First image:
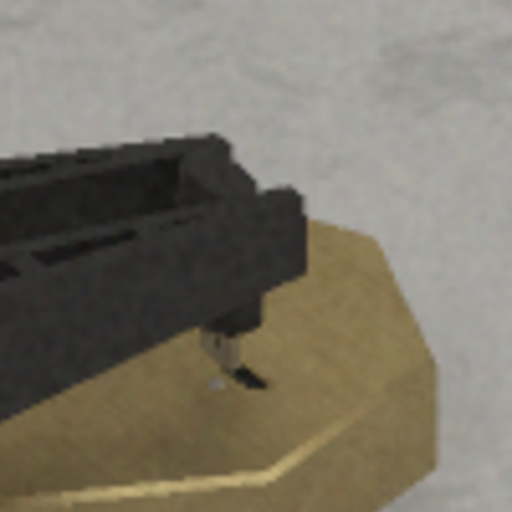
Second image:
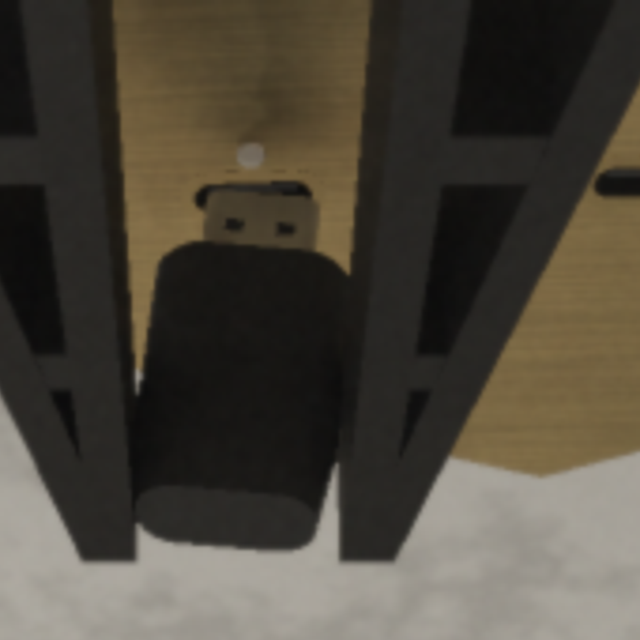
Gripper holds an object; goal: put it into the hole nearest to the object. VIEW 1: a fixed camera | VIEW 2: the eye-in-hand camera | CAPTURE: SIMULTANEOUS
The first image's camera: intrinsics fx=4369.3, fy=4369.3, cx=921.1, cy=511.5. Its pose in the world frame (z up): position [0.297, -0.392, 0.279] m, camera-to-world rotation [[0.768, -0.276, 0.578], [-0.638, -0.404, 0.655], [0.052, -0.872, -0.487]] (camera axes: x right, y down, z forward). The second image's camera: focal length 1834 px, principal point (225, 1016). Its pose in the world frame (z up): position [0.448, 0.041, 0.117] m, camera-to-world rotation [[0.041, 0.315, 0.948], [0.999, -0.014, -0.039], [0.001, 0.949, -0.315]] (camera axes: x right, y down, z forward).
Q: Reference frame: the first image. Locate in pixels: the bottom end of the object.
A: (219, 356)
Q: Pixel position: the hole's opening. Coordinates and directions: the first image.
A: (244, 376)
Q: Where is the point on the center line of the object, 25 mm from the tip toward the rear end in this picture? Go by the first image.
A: (219, 188)
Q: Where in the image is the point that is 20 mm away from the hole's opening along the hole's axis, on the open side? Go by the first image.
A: (240, 235)
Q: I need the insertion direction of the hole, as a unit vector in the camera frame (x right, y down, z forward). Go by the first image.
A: [-0.05, 0.87, 0.49]
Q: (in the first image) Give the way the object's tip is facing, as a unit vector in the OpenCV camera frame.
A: [-0.09, 0.82, 0.57]
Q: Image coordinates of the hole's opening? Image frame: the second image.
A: (253, 196)
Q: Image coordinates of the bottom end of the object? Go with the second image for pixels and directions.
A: (264, 203)
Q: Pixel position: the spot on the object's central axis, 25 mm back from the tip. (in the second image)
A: (229, 493)
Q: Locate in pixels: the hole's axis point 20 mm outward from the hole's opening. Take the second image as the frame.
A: (254, 424)
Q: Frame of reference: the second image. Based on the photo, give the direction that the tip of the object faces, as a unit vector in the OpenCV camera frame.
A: [0.10, -0.93, 0.34]
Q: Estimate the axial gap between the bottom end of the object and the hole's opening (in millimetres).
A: 3.4 mm
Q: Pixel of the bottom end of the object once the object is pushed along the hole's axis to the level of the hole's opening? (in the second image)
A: (263, 165)
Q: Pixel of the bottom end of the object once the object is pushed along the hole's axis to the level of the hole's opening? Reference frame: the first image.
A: (220, 379)
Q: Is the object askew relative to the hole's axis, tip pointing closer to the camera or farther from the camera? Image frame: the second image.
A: farther
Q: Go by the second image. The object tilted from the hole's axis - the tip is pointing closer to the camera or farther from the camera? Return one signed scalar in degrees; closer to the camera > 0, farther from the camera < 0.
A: -1.9
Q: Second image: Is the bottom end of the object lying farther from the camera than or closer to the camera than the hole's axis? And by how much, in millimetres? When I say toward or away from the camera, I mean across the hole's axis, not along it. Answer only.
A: closer, 3.0 mm
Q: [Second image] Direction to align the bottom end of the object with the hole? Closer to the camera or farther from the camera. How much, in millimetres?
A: farther, 3.0 mm
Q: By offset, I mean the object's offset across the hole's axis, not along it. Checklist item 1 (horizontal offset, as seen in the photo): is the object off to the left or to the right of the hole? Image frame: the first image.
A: Left
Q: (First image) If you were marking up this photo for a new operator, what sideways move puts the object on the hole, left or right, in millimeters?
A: Right, 3.0 mm
